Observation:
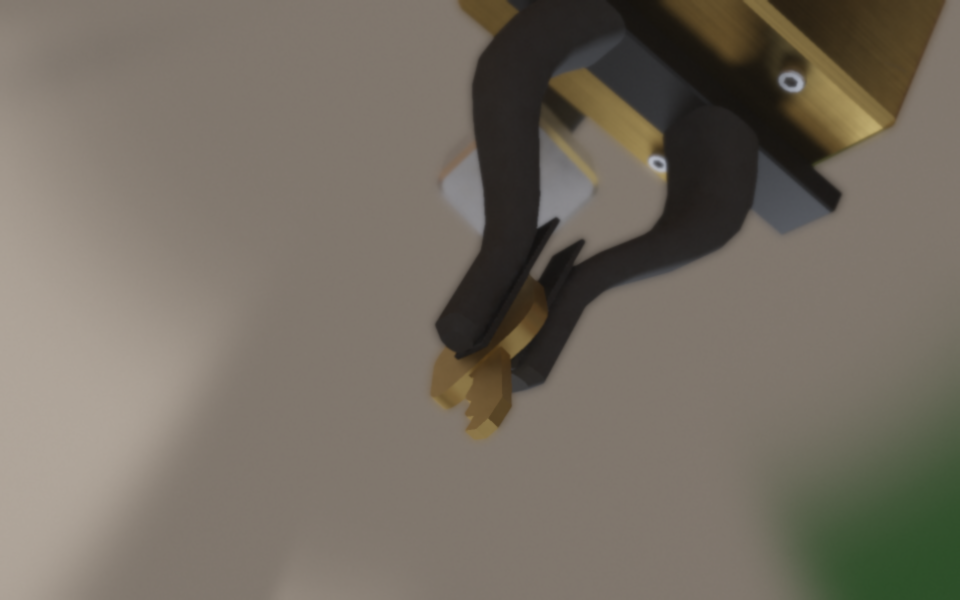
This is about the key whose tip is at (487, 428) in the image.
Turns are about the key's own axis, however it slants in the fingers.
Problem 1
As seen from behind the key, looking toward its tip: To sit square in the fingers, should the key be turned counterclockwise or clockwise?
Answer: Clockwise
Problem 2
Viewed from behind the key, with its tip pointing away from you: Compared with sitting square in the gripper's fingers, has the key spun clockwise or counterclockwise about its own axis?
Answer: Counterclockwise
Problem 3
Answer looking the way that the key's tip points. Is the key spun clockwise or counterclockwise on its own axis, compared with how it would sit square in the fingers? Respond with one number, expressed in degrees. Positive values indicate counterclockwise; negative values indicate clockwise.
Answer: 6
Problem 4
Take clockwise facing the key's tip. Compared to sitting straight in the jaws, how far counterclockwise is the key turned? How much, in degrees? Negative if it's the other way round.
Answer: -6
